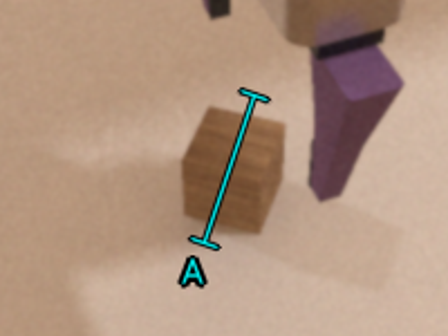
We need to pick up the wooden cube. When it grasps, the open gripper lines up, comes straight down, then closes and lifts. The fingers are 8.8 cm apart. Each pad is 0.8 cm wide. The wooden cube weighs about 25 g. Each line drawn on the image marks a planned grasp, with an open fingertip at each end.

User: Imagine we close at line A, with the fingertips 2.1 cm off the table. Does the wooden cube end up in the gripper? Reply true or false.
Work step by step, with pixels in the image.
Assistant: Open fingertips: (204, 242) and (254, 95)
Way in: clear.
The fingers overlap it by 1.4 cm from their tips.
Width at the pads: 3.4 cm
Once gripped, the pads press on it about 5° from head-on.
Weight: about 25 g
Center of mass: (234, 170), 0.2 cm horizontally from the middle of where it's gripped
The pads can hold that.
Answer: true
